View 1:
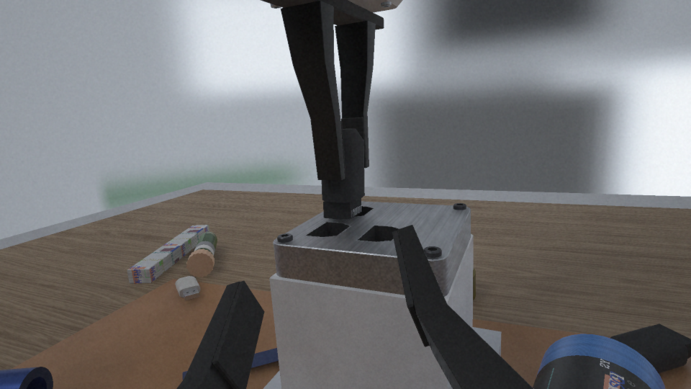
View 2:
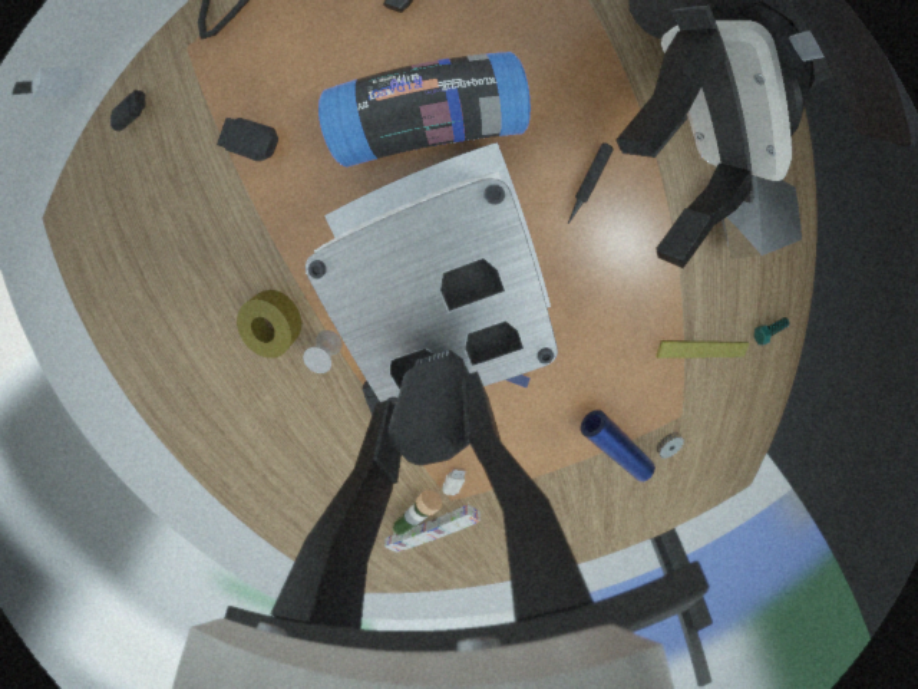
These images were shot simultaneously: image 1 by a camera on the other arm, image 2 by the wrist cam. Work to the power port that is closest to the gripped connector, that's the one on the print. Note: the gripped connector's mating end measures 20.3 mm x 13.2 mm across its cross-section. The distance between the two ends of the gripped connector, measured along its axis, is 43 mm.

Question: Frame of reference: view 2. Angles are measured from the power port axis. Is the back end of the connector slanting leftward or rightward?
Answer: It slants leftward.
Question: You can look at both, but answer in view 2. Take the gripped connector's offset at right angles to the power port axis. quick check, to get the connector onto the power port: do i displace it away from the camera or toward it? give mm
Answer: away from the camera, 1.7 mm
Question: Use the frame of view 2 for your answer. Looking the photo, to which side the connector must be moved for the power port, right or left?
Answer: Left
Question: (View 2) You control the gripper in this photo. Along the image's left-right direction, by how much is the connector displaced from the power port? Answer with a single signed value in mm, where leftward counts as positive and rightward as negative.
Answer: -9.4 mm
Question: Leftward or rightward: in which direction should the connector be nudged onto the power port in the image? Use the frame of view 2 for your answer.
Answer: Leftward
